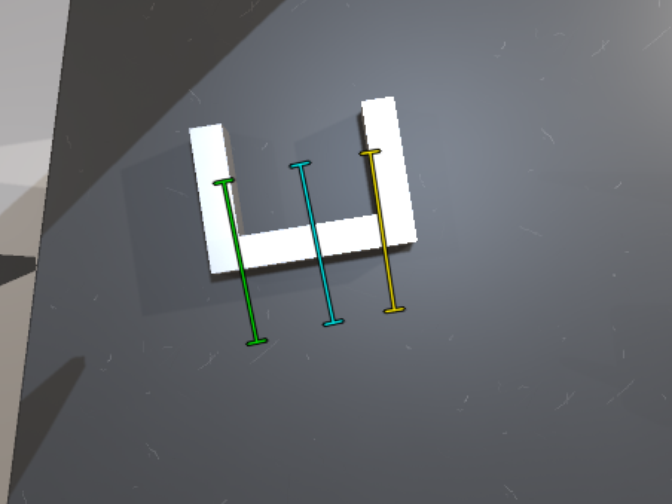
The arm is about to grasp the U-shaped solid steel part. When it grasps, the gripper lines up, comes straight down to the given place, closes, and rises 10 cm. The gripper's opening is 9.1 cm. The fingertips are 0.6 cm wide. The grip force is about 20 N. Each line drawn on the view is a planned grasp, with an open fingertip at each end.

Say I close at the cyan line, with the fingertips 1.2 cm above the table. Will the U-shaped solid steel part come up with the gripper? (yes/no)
yes
